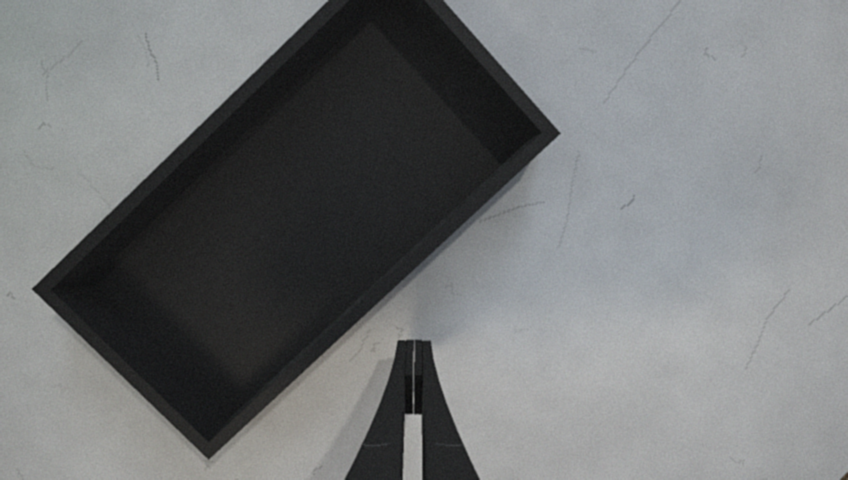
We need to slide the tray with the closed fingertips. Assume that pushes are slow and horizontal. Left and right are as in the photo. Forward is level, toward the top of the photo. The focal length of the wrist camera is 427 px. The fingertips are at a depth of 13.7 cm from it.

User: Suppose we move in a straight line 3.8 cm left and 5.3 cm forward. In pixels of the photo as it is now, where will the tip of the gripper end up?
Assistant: (292, 194)

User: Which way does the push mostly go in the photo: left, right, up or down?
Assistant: up

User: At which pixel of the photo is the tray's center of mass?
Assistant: (306, 210)

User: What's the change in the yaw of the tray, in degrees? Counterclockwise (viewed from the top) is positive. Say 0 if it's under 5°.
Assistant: 0

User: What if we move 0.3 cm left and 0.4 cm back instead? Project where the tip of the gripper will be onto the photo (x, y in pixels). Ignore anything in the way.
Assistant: (403, 370)

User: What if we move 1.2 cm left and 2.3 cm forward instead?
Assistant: (376, 287)

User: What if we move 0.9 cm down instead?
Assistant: (414, 349)

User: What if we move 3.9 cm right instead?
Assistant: (534, 358)

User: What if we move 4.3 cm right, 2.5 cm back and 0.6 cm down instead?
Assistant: (541, 423)

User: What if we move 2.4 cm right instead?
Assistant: (489, 358)
